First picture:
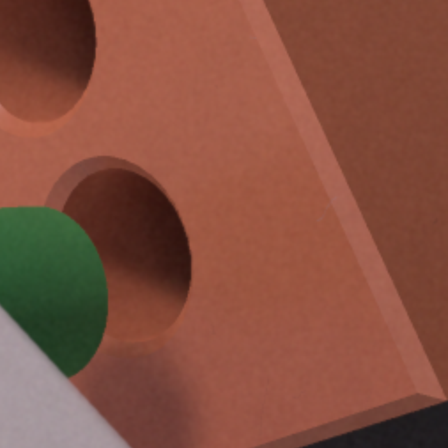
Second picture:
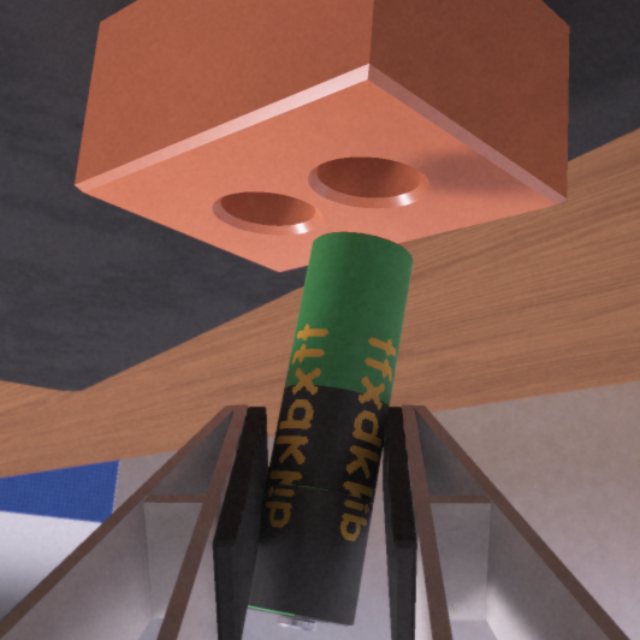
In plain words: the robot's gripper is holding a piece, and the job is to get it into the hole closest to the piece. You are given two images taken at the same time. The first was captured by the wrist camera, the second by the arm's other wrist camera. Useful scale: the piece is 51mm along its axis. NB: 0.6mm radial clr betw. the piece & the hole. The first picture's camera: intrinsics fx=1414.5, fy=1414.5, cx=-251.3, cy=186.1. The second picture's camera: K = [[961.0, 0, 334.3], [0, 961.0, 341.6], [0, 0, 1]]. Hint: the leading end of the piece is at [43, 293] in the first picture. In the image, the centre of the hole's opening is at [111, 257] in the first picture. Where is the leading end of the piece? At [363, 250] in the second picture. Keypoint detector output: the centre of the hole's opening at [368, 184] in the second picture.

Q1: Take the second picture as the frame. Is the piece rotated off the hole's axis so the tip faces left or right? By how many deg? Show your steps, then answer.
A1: Tip at [363, 250]
50 mm back along its center line: [297, 617]
If it were straight, that would be at [336, 622]
The difference has a component of 39.2 px left
At about 7.92 px/mm, that's 39.2 / 7.92 = 4.9 mm
Its tail end leans asin(4.9 / 50) = 6° that way, so its tip points right
Answer: right, 6°
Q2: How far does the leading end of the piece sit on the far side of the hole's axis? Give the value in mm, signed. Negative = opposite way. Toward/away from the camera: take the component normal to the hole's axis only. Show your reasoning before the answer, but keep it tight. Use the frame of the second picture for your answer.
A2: The second picture: tip at [363, 250], hole at [368, 184]
The first picture: tip at [43, 293], hole at [111, 257]
Let g be the gap along the axis, d the offset away from the second picture's camera, and s the offset to the right in the second picture
s ≈ -0.1 mm
In the second picture it looks 9.2 mm out along the axis: 0.91 g + 0.41 d = 9.2
In the first picture it looks 1.7 mm across the axis (down is positive): -0.5 d + 0.86 s = 1.7
Solving: g = 11.7 mm, d = -3.6 mm
Answer: -3.6
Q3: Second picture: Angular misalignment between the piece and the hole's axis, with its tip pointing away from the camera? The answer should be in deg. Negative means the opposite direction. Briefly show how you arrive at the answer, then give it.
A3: If it were straight, the piece would be seen about 70° from end-on
It's seen about 69° from end-on
Its tail end leans 70 - 69 = 1° closer to the camera, so its tip points farther from the camera
Answer: +1
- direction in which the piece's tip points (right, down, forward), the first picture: [0.82, -0.03, 0.57]
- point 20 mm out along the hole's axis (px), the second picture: [359, 314]
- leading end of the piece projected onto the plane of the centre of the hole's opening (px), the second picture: [368, 173]
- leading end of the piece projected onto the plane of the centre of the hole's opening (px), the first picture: [143, 271]
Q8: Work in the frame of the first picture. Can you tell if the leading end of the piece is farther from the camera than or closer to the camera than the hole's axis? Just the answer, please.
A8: closer
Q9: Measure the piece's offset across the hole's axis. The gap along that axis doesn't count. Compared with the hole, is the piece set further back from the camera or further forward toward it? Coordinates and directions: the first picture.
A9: Further forward
